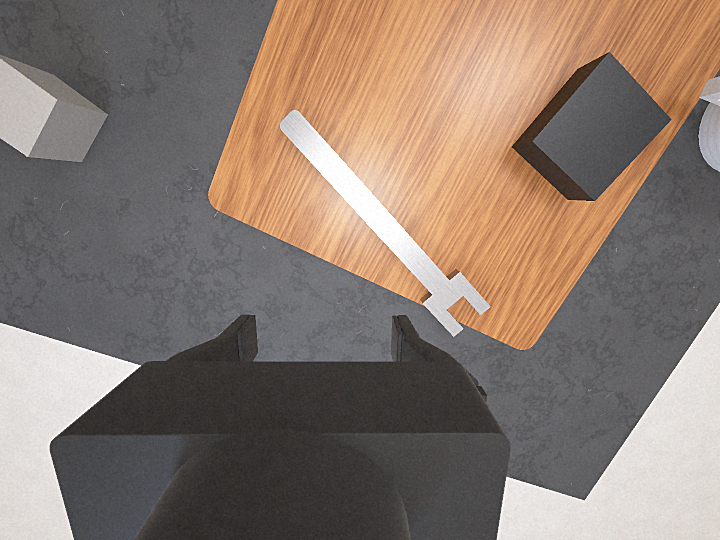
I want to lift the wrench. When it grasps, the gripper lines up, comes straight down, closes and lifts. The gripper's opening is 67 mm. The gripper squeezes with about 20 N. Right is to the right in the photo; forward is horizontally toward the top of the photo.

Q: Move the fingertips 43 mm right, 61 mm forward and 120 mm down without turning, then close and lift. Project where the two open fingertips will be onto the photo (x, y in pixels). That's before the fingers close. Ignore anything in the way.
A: [346, 200] and [428, 201]

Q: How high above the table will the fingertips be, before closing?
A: 2 mm

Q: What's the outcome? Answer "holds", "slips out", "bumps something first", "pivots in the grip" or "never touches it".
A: bumps something first

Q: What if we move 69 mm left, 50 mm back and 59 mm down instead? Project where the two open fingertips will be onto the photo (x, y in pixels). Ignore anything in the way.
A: [189, 363] and [283, 363]

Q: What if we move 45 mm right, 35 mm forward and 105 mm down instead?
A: [349, 233] and [433, 234]

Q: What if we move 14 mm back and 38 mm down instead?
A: [276, 327] and [384, 328]

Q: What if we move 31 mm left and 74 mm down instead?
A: [243, 288] and [336, 289]

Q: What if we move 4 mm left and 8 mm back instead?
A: [251, 348] and [383, 349]

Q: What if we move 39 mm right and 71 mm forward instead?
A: [332, 185] and [481, 187]

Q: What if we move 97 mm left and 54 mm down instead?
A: [132, 298] and [235, 299]

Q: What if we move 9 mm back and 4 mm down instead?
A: [260, 345] and [390, 346]
